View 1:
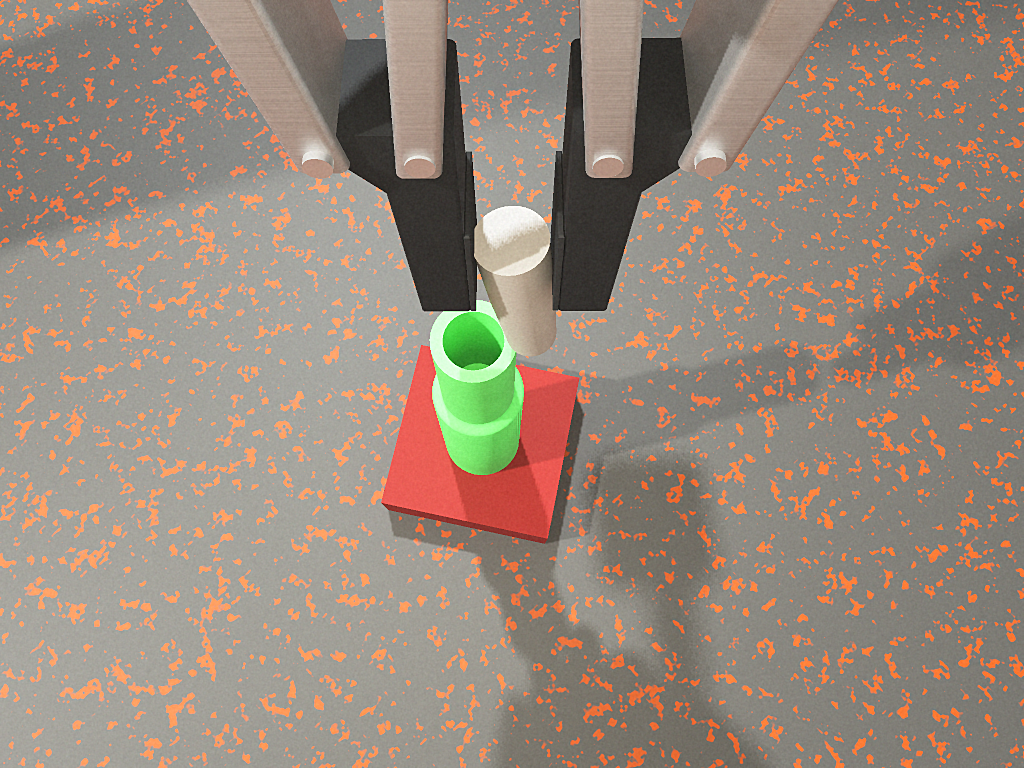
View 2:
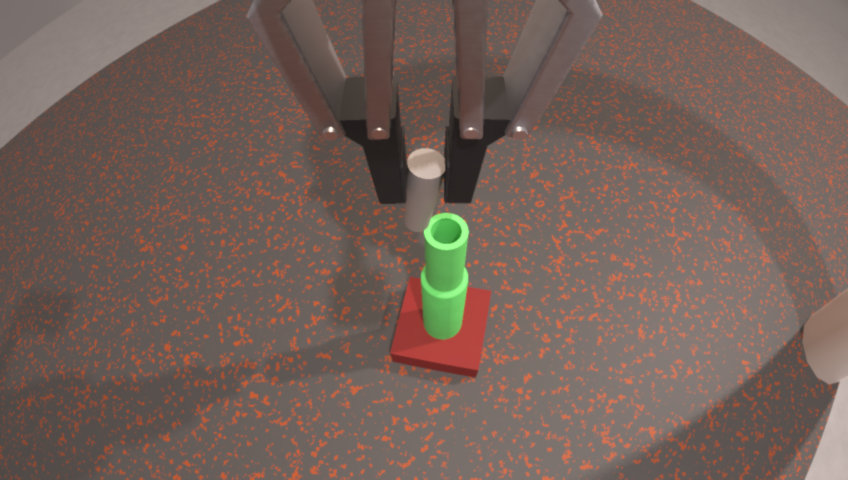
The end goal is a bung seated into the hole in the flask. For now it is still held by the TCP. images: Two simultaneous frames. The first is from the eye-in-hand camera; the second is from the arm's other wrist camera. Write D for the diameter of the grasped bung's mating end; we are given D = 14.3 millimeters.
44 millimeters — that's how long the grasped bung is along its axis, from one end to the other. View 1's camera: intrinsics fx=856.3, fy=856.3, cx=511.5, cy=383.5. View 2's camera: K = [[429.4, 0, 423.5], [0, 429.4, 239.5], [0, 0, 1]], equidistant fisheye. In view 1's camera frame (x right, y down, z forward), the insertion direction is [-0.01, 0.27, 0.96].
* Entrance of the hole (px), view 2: x=446, y=230
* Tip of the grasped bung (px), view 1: x=531, y=333
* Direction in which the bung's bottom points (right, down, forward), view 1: [0.11, 0.35, 0.93]
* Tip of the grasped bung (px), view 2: x=416, y=221
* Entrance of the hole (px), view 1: x=473, y=340
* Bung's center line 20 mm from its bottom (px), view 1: x=522, y=295
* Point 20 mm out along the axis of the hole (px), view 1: x=470, y=312
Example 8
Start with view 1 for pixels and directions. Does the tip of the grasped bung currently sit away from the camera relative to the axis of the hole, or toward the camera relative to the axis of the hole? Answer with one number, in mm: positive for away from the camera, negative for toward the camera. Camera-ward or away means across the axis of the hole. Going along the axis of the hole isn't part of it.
-0.6
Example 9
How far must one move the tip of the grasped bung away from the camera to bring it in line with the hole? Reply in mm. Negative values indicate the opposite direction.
0.6
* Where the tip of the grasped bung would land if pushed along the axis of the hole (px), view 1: x=530, y=343
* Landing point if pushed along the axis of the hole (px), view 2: x=417, y=230
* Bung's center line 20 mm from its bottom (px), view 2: x=420, y=197
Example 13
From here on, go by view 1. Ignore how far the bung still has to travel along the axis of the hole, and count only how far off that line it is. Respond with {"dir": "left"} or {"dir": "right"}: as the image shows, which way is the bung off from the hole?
{"dir": "right"}
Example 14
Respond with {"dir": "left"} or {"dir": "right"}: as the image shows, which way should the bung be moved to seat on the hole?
{"dir": "left"}
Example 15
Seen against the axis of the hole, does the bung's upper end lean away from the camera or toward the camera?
Away
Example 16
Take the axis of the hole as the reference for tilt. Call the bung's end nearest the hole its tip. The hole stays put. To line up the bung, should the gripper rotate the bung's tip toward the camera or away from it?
Rotate the tip 5° away from the camera.
